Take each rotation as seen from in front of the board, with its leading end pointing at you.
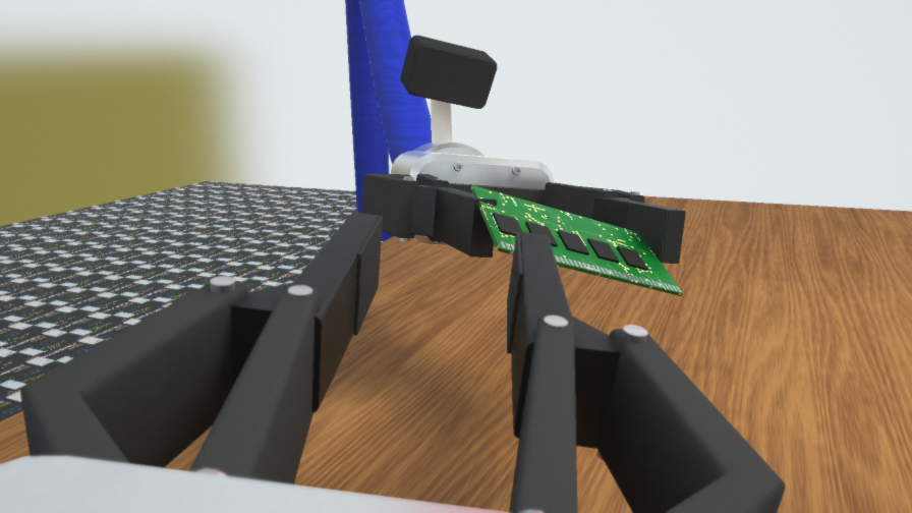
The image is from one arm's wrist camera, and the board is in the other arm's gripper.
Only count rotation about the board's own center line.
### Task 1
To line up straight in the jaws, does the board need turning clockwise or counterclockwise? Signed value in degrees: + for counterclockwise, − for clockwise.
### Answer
13
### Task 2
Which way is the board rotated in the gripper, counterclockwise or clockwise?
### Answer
clockwise
